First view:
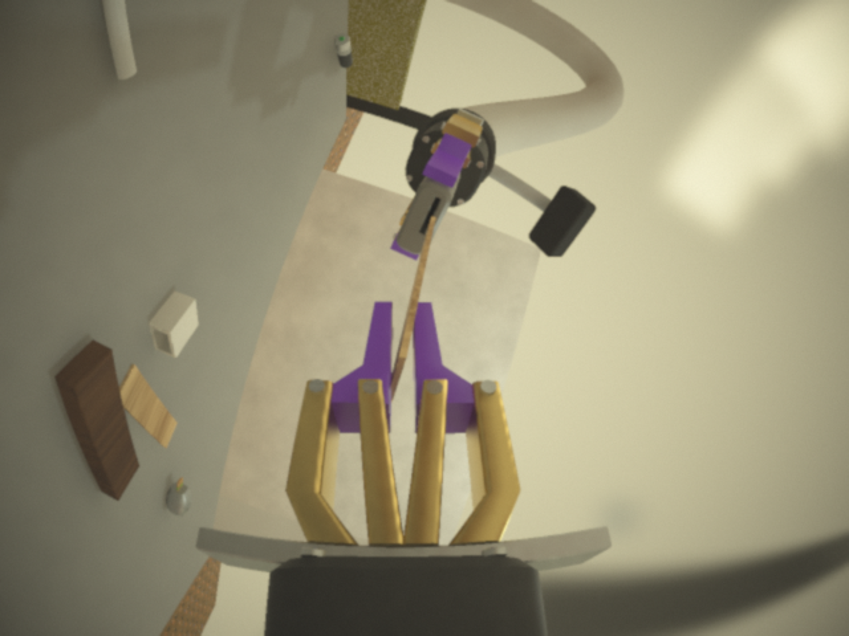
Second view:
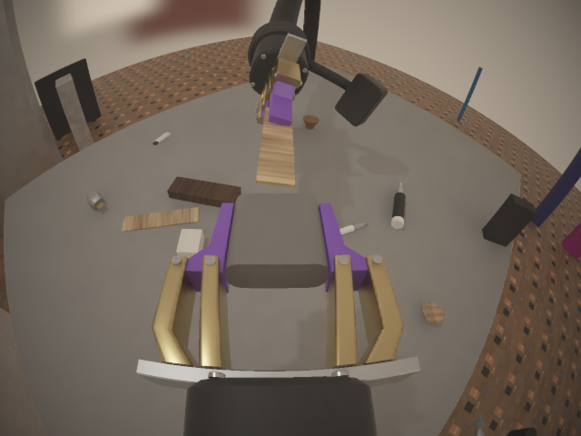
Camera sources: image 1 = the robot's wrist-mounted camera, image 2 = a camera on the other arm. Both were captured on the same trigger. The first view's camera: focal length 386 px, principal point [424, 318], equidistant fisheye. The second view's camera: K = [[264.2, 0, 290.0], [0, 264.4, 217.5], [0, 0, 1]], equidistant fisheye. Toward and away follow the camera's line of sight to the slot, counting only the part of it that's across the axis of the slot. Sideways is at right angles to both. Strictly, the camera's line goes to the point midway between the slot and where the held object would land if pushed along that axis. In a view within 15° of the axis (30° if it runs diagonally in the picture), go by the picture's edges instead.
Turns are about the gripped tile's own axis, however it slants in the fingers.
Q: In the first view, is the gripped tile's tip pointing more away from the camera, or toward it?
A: Away
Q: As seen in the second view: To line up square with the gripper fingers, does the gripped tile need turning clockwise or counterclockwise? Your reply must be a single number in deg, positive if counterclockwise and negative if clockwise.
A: -12.0
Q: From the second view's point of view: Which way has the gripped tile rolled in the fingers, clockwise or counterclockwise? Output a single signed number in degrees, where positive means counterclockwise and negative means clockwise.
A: +12.0
